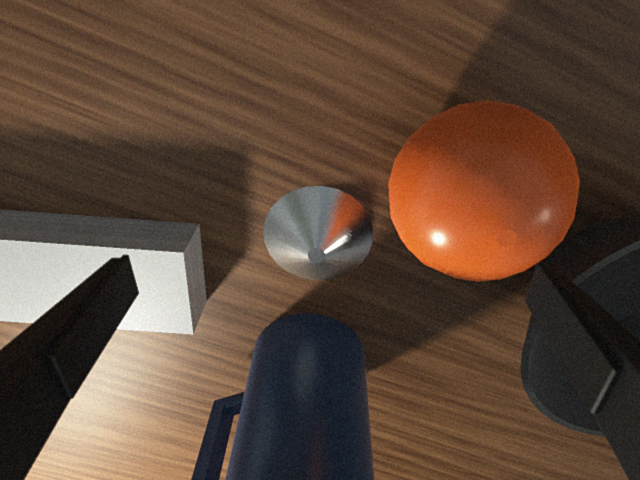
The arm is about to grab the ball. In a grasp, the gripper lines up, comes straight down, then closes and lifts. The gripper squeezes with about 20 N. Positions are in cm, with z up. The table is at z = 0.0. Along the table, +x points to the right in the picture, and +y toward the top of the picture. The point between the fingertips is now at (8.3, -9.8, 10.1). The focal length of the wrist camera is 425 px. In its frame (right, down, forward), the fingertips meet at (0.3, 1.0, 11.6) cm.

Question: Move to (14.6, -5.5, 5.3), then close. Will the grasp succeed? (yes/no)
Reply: no

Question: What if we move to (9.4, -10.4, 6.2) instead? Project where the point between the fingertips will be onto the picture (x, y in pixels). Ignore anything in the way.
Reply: (361, 226)

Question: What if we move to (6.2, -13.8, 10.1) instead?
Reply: (265, 375)

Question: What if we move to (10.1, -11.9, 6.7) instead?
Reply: (378, 269)
